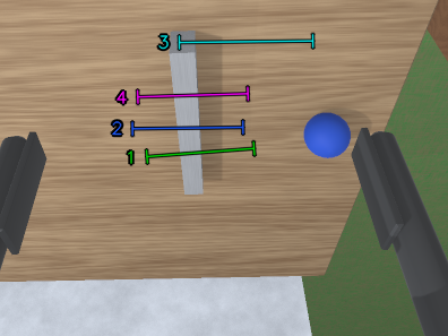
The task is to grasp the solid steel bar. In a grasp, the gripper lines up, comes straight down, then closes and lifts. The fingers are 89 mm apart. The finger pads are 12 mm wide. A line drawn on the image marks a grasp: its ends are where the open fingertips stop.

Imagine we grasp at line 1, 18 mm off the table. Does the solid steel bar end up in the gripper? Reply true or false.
true
